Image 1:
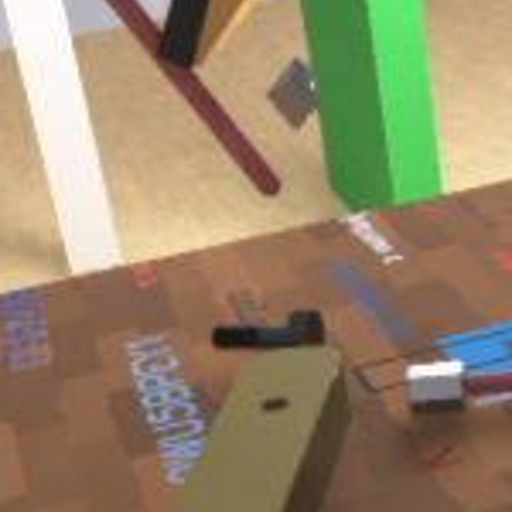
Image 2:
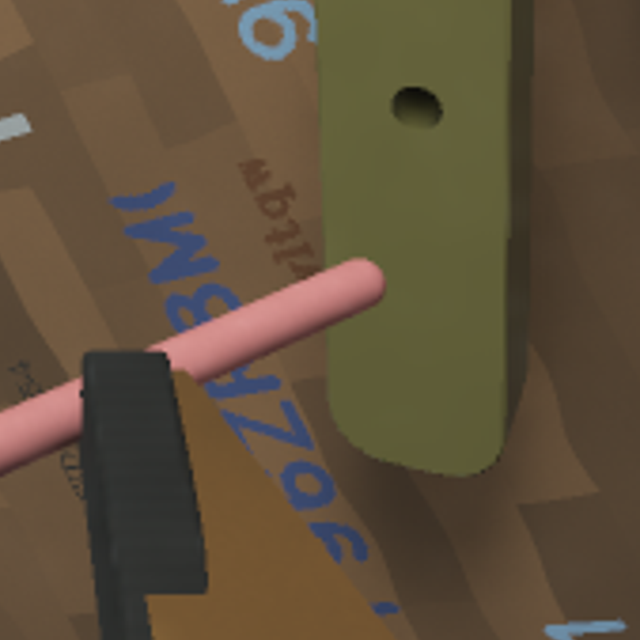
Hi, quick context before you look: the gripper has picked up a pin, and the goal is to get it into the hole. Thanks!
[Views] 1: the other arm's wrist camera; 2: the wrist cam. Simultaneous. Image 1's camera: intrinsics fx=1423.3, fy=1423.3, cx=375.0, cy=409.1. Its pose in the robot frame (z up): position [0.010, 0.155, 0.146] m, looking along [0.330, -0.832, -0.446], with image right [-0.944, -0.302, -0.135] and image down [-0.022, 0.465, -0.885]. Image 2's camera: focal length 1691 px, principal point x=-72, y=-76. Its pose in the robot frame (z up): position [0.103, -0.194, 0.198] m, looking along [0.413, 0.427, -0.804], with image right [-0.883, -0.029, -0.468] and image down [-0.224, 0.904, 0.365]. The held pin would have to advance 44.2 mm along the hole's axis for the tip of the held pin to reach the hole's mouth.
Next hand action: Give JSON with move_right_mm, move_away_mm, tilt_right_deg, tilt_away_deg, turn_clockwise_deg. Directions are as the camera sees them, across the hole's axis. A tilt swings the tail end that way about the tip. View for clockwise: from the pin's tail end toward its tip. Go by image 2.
{"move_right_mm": -4.1, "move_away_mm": 7.6, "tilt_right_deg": 30, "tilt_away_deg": -10, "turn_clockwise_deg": 0}
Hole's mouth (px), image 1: x=275, y=404
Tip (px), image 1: x=276, y=194
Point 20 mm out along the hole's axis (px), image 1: x=259, y=318
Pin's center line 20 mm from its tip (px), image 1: x=212, y=114
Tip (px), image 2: x=378, y=276
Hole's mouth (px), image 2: x=416, y=108
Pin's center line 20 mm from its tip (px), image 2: x=215, y=348
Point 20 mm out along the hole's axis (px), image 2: x=373, y=191
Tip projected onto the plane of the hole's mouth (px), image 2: x=474, y=74
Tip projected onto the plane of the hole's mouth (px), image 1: x=310, y=391
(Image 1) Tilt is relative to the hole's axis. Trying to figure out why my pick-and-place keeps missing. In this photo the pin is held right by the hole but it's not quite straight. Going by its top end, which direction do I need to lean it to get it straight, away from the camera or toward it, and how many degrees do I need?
Toward the camera, 12°
